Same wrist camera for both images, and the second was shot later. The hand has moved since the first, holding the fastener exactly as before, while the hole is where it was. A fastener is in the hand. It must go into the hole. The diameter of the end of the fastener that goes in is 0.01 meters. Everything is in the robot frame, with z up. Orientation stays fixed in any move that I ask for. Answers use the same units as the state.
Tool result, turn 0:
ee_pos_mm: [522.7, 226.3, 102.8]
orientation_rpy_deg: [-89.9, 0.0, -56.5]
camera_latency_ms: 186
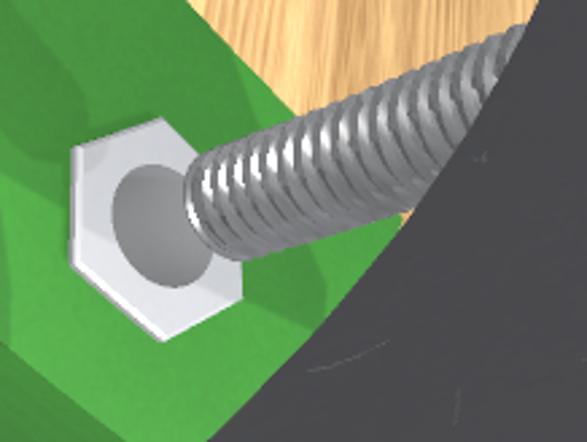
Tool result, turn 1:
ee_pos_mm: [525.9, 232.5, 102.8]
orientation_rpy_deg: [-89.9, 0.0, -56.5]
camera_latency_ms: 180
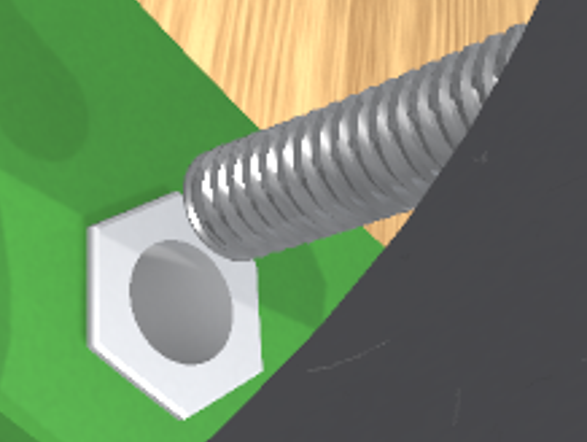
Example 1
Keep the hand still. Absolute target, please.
[525.9, 232.5, 102.8]
